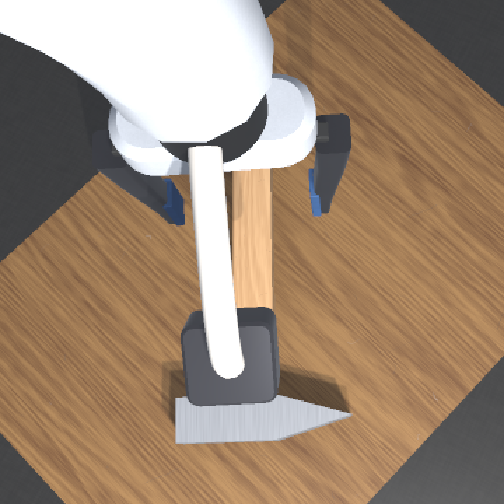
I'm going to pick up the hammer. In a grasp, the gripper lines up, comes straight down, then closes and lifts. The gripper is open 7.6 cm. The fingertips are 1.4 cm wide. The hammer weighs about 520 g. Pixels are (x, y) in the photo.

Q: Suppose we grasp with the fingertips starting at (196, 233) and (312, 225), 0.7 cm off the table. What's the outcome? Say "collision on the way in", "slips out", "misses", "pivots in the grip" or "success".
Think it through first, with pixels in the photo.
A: Way in: clear.
The fingers overlap it by 1.3 cm from their tips.
Width at the pads: 2.4 cm
Once gripped, the pads press on it head-on.
Weight: about 520 g
Center of mass: (249, 403), 11.2 cm horizontally from the middle of where it's gripped
That's more twist than the pads can resist.
Answer: pivots in the grip
